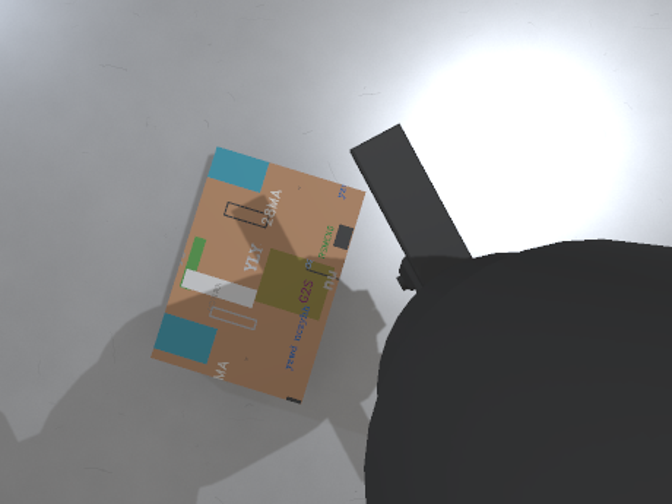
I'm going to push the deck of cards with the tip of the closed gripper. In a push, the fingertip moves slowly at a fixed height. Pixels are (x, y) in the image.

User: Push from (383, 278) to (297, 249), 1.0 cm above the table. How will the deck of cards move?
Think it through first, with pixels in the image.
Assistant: In the image, it goes mostly left.
The center of mass is at (261, 271).
The push's line passes above the center of mass.
Pushing left, above the center of mass, turns it counterclockwise.
Answer: It slides, and turns counterclockwise by about 25° (seen from above).
